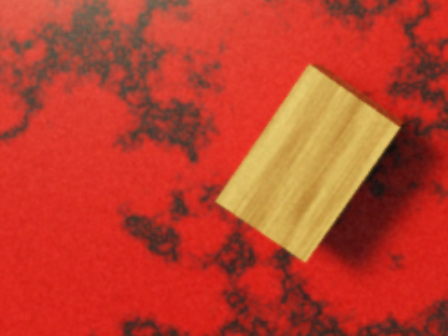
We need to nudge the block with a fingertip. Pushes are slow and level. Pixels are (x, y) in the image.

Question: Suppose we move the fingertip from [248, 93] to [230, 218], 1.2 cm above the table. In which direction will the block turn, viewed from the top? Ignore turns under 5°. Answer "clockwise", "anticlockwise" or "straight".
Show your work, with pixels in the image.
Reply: In the image, it goes mostly down.
The center of mass is at [313, 159].
The push's line passes left of the center of mass.
Pushing down, left of the center of mass, turns it counterclockwise.
Answer: anticlockwise
